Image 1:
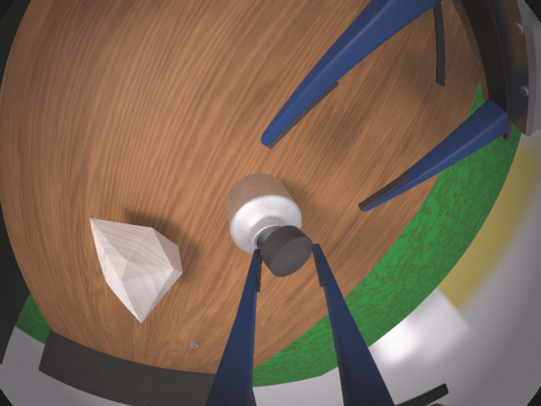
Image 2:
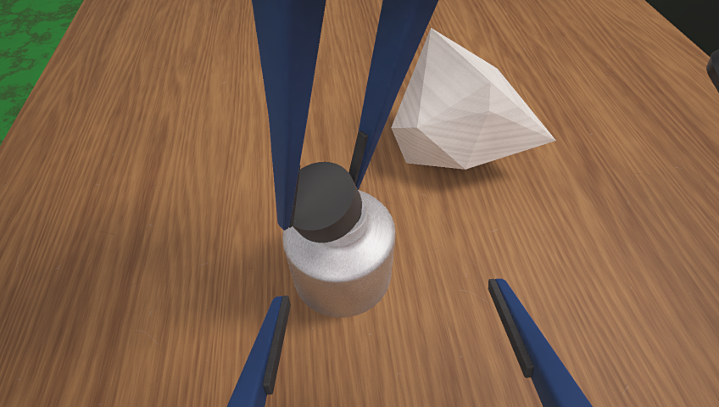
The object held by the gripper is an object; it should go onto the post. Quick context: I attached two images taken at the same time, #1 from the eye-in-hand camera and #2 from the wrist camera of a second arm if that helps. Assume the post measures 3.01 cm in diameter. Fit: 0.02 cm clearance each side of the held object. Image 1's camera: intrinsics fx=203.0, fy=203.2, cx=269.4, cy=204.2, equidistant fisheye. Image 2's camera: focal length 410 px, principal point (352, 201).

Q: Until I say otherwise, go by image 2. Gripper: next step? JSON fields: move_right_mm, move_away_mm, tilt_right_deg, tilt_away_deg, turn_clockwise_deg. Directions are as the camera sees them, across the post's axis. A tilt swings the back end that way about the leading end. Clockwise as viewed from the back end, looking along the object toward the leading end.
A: {"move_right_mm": 5.0, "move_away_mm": 2.1, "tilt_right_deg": 15, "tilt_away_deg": 8, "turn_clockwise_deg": 0}
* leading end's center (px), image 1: (281, 245)
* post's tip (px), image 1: (272, 241)
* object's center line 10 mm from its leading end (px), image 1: (289, 253)
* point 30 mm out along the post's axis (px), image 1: (284, 270)
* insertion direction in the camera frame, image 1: [-0.23, -0.49, 0.84]
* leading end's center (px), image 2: (326, 209)
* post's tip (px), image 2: (337, 210)
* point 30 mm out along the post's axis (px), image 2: (333, 170)
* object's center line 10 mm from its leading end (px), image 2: (320, 199)
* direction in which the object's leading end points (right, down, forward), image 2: [0.26, 0.46, 0.85]
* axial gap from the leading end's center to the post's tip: 5.1 mm
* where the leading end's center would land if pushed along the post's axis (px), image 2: (327, 215)
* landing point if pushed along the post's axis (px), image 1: (279, 241)
